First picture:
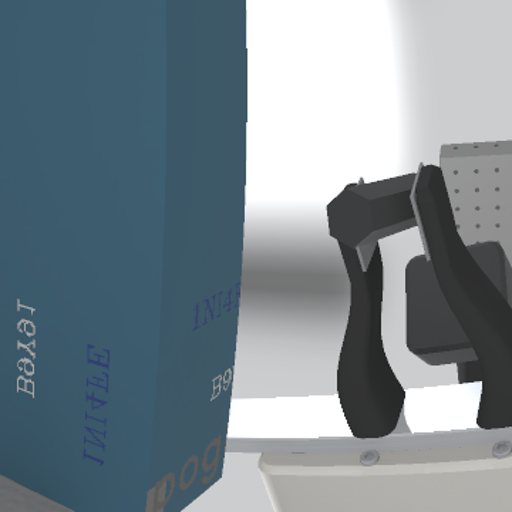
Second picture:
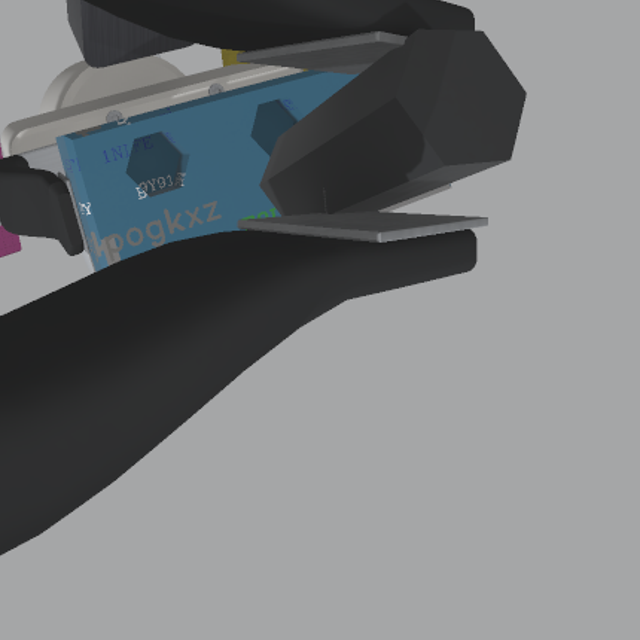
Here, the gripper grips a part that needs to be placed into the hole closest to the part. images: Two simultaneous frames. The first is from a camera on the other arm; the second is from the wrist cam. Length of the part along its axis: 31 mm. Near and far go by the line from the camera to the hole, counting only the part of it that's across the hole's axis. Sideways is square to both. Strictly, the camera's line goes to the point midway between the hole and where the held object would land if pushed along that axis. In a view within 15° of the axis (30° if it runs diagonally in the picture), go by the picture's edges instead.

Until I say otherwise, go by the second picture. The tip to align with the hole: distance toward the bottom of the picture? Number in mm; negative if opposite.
-1.5
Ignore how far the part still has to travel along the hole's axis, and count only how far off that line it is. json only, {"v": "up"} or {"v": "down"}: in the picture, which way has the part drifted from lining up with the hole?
{"v": "down"}
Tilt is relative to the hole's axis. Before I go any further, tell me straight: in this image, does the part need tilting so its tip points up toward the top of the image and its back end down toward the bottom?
Yes
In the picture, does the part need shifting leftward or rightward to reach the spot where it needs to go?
It needs shifting rightward.
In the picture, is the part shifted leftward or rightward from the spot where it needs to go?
It's shifted leftward.
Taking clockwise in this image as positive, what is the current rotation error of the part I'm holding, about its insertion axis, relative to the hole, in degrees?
+12°
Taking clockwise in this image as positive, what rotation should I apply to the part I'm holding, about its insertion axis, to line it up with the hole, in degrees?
-12°
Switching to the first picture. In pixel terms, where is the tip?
(349, 218)
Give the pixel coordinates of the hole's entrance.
(158, 311)
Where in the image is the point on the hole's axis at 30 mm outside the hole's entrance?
(271, 257)
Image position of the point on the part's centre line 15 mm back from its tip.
(385, 208)
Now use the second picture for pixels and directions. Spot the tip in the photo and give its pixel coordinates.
(310, 181)
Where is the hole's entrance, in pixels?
(158, 163)
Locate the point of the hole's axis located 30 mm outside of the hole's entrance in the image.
(203, 164)
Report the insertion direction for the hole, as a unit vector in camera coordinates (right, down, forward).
[-0.49, 0.01, 0.87]
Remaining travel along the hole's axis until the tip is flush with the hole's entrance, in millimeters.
71.3 mm
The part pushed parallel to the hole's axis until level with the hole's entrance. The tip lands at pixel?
(154, 171)
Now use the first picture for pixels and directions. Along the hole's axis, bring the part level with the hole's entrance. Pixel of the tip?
(148, 318)
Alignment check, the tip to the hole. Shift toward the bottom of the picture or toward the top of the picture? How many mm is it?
0.3 mm up
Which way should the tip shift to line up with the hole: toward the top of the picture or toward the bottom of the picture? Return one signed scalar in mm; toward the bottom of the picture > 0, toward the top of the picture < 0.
-0.3
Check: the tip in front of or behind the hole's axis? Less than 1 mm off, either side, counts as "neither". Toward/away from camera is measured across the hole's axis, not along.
behind
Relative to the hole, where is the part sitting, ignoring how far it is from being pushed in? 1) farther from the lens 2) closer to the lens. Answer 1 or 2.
1
